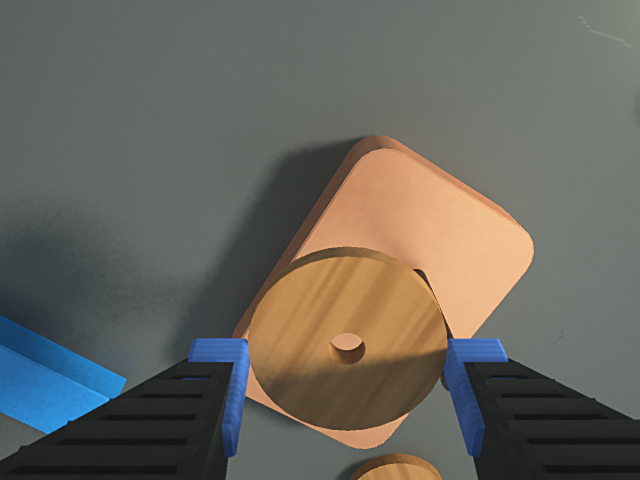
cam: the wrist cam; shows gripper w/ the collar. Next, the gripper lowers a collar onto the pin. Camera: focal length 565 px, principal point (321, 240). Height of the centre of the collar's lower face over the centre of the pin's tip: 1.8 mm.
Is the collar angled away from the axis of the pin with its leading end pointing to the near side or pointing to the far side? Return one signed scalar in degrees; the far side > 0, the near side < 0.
+1.9
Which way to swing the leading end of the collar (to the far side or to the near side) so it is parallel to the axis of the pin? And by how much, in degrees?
Near side, 1.9 deg
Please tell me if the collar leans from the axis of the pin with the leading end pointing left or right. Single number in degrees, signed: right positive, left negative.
+1.8
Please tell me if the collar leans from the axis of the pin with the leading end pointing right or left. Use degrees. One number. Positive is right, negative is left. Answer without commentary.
+1.8
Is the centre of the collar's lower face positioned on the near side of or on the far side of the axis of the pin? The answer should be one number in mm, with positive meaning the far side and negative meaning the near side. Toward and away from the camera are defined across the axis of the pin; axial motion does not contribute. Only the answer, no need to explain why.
-18
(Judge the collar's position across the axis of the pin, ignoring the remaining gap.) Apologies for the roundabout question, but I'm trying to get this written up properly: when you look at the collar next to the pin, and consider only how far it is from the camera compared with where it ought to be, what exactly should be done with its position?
Move it farther from the camera
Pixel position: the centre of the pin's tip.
(456, 380)
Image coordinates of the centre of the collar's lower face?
(346, 334)
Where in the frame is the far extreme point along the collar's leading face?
(369, 411)
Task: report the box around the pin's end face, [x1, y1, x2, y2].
[441, 367, 471, 392]
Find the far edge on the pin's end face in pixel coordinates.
(459, 392)
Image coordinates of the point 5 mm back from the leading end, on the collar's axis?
(347, 348)
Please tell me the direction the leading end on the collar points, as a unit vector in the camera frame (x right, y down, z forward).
[0.02, -0.35, 0.94]
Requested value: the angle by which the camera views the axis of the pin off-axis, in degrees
38.0 deg
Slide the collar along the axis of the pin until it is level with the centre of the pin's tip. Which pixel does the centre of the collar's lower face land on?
(346, 330)
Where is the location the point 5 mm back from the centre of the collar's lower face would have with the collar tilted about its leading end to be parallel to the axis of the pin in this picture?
(348, 348)
